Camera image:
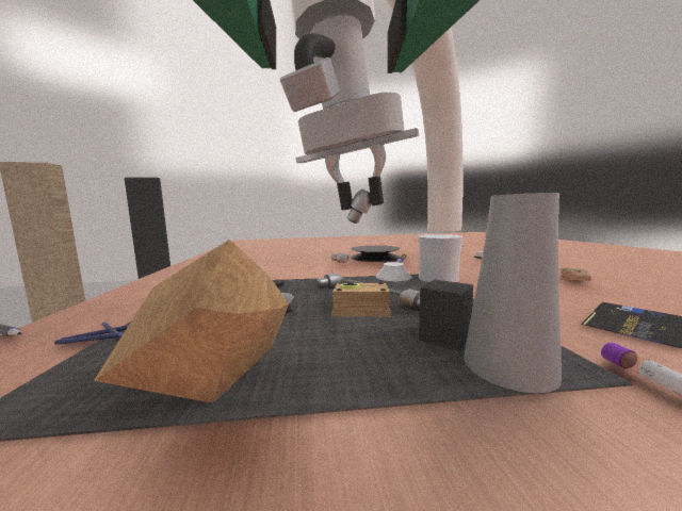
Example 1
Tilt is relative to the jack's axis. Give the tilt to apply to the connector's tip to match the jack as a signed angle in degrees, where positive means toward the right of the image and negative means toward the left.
+28°
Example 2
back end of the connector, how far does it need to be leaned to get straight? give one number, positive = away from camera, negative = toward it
+12°
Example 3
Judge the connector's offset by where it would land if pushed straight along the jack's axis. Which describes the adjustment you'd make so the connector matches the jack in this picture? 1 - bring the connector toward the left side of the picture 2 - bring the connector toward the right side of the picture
1
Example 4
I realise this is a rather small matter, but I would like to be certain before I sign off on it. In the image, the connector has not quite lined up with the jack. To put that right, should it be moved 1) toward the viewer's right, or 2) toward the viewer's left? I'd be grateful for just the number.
2
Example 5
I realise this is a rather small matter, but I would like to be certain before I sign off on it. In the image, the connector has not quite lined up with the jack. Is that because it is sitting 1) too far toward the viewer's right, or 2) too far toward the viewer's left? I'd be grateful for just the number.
1
